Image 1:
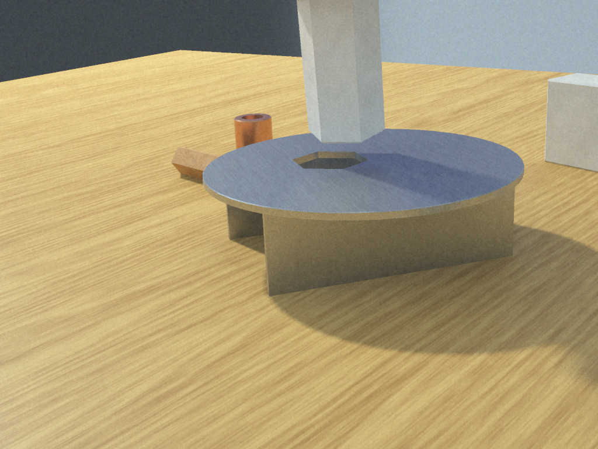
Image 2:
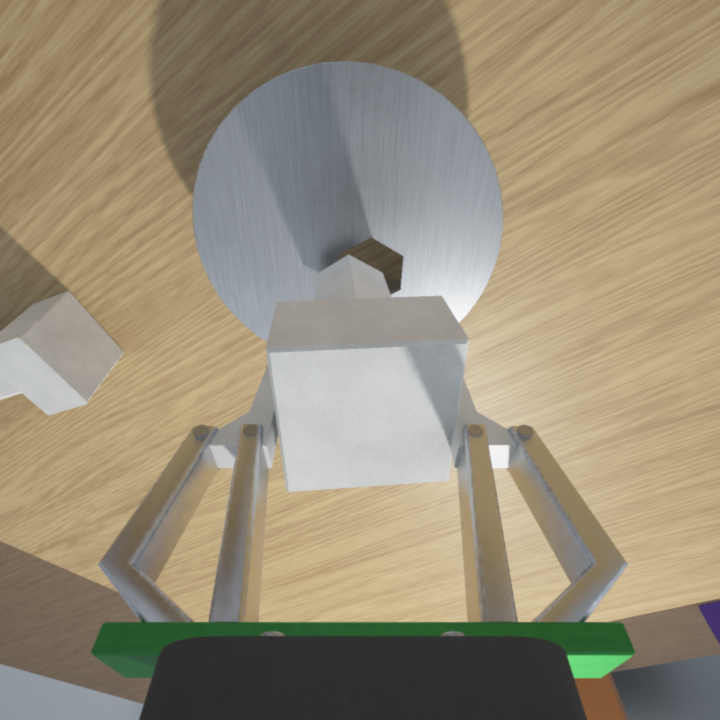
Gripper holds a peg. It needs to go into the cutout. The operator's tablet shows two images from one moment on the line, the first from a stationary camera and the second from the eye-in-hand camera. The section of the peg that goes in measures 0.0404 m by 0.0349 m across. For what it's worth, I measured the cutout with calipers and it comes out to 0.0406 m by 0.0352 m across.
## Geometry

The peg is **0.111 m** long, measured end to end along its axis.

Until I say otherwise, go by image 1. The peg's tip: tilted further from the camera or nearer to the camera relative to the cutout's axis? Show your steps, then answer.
If it were straight, the peg would be seen about 77° from end-on
It's seen about 69° from end-on
Its back end leans 77 - 69 = 8° nearer to the camera, so its tip points further from the camera
So: further
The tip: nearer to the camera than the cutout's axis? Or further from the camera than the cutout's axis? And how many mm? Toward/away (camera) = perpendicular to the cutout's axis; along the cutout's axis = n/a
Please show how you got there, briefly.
Image 1: tip at (346, 131), cutout at (330, 159)
Image 2: tip at (349, 291), cutout at (370, 273)
Let g be the gap along the axis, d the offset away from image 1's camera, and s the offset to the right in image 1
s ≈ 9.2 mm
In image 1 it looks 14.3 mm out along the axis: 0.97 g + 0.25 d = 14.3
In image 2 it looks 9.2 mm out along the axis: 0.44 g + 0.83 d - 0.34 s = 9.2
Solving: g = 12.6 mm, d = 8.2 mm
So: 8.2 mm further
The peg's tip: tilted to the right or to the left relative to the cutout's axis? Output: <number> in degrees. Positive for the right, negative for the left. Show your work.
Tip at (346, 131)
50 mm back along its center line: (339, 37)
If it were straight, that would be at (343, 34)
The difference has a component of 3.7 px to the left
At about 2.0 px/mm, that's 3.7 / 2.0 = 1.8 mm
Its back end leans asin(1.8 / 50) = 2° that way, so its tip points to the right
So: 2
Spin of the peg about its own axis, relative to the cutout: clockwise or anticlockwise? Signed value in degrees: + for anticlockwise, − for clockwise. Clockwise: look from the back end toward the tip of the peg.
1
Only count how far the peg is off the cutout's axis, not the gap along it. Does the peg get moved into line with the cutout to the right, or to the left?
left
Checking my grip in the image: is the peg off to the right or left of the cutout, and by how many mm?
Right, 9.2 mm
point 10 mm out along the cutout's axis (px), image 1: (329, 141)
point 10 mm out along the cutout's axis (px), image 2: (370, 281)
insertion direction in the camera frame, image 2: [0.00, -0.63, 0.78]
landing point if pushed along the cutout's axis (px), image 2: (349, 280)
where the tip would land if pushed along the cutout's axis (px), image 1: (347, 155)
